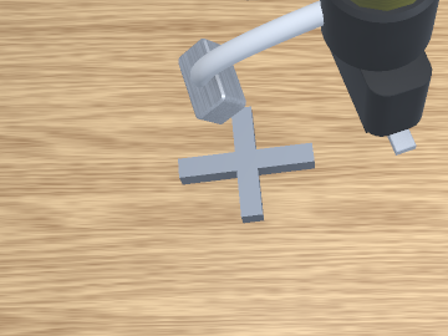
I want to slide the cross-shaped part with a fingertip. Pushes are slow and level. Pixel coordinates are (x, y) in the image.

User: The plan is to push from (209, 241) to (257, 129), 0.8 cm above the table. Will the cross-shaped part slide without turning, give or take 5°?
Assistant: No.
